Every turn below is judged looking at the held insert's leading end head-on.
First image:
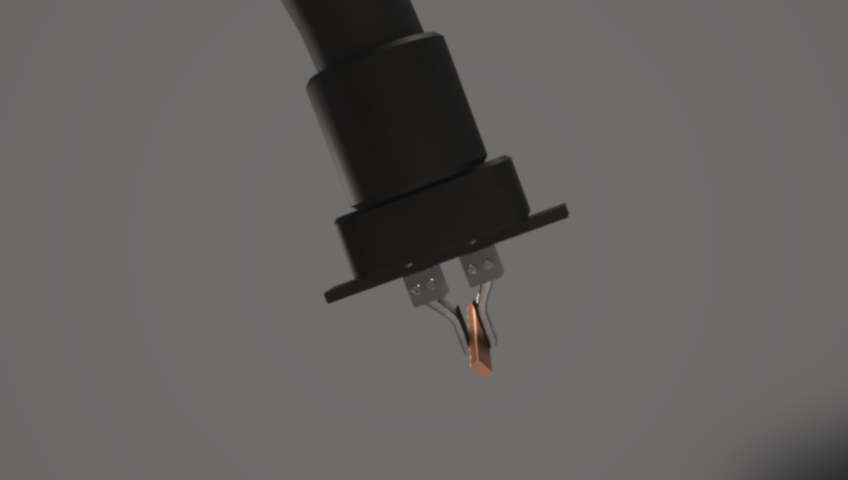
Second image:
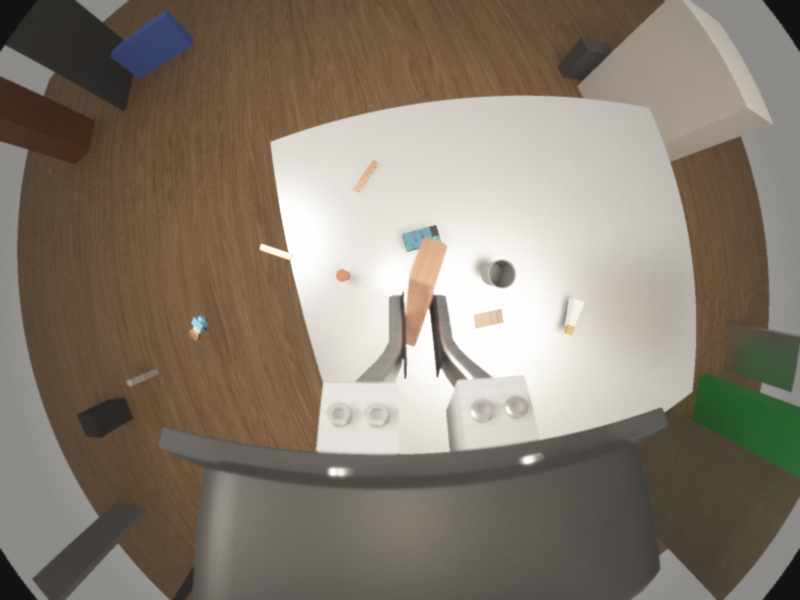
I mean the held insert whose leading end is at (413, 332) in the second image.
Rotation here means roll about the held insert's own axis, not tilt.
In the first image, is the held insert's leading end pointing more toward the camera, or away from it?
Toward

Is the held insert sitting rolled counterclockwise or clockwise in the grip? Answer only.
Counterclockwise
